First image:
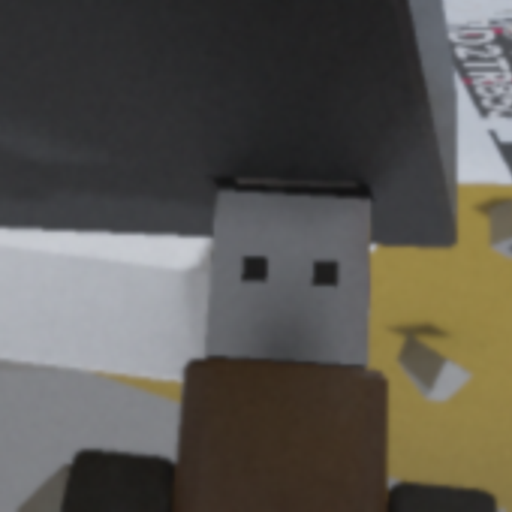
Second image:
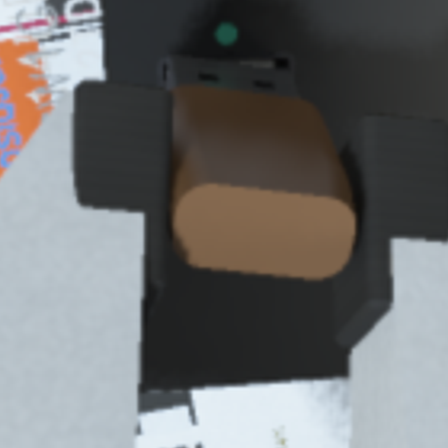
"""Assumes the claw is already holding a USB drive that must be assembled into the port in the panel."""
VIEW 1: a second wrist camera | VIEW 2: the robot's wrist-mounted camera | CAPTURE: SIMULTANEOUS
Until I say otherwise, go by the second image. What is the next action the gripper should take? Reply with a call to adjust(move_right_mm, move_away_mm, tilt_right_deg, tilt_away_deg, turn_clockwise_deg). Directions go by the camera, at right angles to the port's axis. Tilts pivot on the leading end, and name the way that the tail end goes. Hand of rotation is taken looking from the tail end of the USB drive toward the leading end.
adjust(0.0, 0.1, -1, 7, -10)
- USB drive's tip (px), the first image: [293, 197]
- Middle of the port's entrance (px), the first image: [293, 189]
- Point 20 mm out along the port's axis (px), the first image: [272, 478]
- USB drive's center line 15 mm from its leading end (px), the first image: [283, 410]
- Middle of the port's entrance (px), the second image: [226, 81]
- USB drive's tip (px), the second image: [227, 83]
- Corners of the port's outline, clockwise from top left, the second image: [162, 62], [289, 56], [288, 101], [164, 106]
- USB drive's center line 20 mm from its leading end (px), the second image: [247, 163]
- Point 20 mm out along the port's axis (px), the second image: [248, 188]
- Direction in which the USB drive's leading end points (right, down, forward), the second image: [-0.14, -0.38, 0.91]
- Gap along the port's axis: 0.6 mm
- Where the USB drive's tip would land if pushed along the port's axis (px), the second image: [226, 80]
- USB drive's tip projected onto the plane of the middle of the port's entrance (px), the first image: [293, 189]
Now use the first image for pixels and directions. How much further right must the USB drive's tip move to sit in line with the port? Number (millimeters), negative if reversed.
0.0
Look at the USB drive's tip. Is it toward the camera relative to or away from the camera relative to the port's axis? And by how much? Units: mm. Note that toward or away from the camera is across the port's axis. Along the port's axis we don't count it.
0.1 mm away
